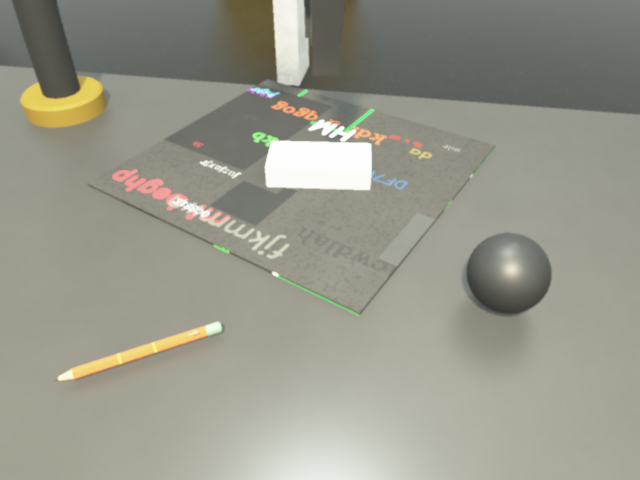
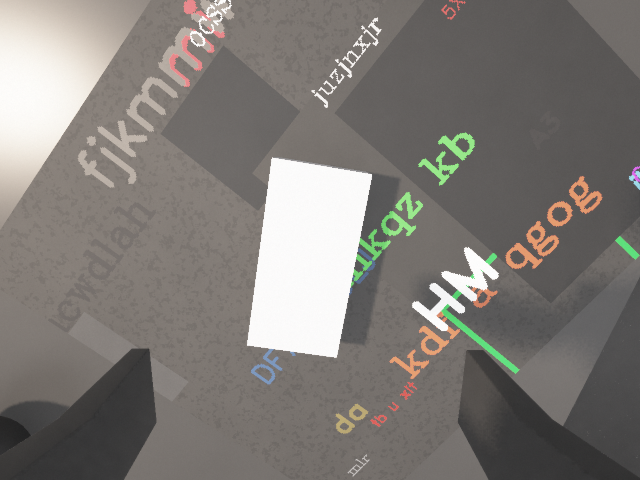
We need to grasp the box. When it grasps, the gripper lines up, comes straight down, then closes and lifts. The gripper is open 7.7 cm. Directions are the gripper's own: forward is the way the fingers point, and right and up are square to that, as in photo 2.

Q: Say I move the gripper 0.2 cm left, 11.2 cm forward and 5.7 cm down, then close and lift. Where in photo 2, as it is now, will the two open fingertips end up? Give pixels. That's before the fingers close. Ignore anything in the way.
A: [238, 354] and [373, 355]

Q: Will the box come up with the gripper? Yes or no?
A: No

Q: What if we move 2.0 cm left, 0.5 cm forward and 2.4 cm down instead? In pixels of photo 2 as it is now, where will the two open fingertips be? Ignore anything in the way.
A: [95, 450] and [374, 449]

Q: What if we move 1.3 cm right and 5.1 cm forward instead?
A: [242, 304] and [445, 306]

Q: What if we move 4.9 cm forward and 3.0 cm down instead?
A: [210, 376] and [406, 377]

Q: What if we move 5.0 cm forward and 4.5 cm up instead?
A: [200, 184] and [420, 188]

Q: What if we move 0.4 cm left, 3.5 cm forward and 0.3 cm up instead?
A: [184, 314] and [412, 316]

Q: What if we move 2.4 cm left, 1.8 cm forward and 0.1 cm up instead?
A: [93, 344] and [357, 345]
